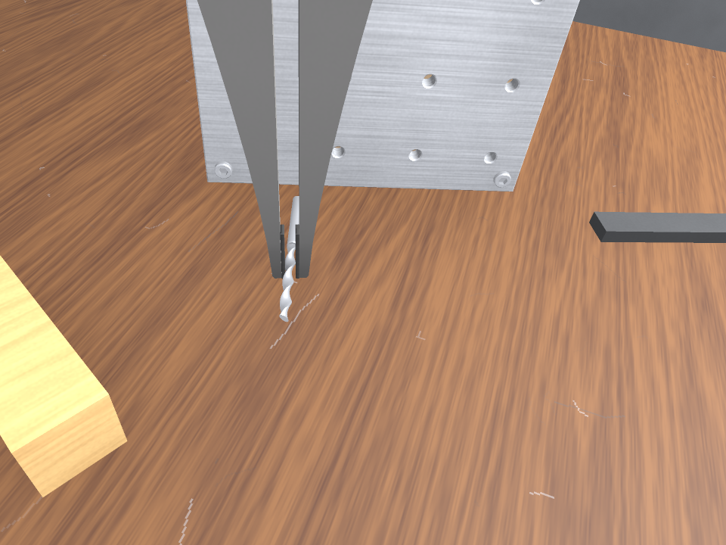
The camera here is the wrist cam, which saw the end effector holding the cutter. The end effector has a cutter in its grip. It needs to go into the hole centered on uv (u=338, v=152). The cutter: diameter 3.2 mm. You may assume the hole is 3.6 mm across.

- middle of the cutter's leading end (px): (297, 199)
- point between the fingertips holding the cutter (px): (290, 274)
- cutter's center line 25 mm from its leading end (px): (292, 247)
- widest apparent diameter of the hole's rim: 12 px
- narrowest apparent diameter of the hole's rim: 10 px
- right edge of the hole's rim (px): (344, 152)
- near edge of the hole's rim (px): (338, 147)
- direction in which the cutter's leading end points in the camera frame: [0.00, -0.67, 0.75]
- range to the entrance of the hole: 17.5 cm
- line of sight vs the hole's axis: 32.5°
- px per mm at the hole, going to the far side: 2.8
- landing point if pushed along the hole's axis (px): (297, 196)
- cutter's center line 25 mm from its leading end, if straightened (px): (297, 251)
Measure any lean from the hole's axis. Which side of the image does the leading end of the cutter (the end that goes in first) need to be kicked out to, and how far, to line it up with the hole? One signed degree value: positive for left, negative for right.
3.2°
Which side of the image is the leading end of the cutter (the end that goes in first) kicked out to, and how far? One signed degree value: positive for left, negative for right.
-3.2°
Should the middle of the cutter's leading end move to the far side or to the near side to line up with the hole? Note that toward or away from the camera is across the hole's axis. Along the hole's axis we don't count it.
near side
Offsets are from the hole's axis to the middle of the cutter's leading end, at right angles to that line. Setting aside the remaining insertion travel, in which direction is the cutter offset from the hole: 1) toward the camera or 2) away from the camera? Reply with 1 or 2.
2
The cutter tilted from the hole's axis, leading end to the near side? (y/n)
no
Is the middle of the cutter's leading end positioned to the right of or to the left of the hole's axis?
left
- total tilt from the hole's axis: 4.3°
